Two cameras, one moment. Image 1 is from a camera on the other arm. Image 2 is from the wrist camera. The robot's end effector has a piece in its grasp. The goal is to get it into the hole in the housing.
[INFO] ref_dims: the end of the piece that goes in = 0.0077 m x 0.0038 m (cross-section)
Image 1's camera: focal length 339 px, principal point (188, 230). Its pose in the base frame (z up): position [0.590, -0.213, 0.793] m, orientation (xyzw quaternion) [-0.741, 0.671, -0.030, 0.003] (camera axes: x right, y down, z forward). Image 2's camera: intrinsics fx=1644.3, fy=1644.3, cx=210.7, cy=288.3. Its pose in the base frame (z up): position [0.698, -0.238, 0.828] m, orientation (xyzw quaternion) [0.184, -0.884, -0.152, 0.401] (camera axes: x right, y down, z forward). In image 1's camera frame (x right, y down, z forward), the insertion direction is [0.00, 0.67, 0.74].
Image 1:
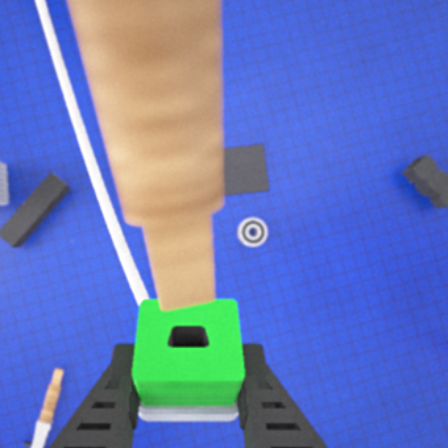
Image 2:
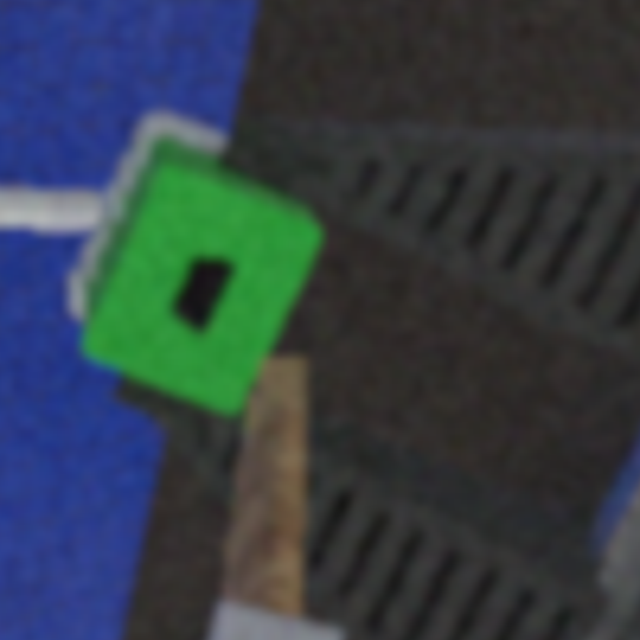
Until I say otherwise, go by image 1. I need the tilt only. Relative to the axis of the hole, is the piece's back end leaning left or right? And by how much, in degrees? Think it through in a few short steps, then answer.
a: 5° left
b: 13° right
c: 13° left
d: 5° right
Tip at (186, 296)
30 mm back along its center line: (156, 75)
If it were straight, that would be at (184, 90)
The difference has a component of 29.2 px left
At about 12.36 px/mm, that's 29.2 / 12.36 = 2.4 mm
Its back end leans asin(2.4 / 30) = 5° that way, so its tip points right
=> a
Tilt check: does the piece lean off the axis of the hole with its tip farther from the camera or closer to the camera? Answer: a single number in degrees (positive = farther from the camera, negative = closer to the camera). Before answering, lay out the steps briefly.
If it were straight, the piece would be seen about 31° from end-on
It's seen about 38° from end-on
Its back end leans 38 - 31 = 7° farther from the camera, so its tip points closer to the camera
=> -7
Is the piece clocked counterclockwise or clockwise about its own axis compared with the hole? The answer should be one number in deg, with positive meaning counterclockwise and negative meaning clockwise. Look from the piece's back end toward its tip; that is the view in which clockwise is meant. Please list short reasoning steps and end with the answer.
Across its tip, its midline runs from (160, 301) to (212, 291)
Matched to the hole, that would run from (160, 297) to (213, 295)
So it's rolled about 11° counterclockwise
=> 11
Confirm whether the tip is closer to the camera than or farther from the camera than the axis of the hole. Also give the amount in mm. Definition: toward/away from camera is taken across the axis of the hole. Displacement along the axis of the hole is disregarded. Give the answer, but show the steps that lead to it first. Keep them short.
Image 1: tip at (186, 296), hole at (188, 336)
Image 2: tip at (274, 394), hole at (201, 291)
Let g be the gap along the axis, d the offset away from image 1's camera, and s the offset to the right in image 1
s ≈ -0.3 mm
In image 1 it looks 5.5 mm out along the axis: 0.42 g + 0.91 d = 5.5
In image 2 it looks 10.2 mm out along the axis: 0.28 g - 0.58 d - 0.76 s = 10.2
Solving: g = 24.6 mm, d = -5.3 mm
=> Closer, 5.3 mm
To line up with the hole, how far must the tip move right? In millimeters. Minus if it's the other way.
0.3
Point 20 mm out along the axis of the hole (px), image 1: (188, 282)
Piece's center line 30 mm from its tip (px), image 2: (264, 548)
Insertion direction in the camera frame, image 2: [-0.07, -0.27, 0.96]
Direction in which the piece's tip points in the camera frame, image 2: [0.06, -0.30, 0.95]
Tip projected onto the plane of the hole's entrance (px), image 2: (247, 314)
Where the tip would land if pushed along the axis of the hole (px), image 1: (187, 361)
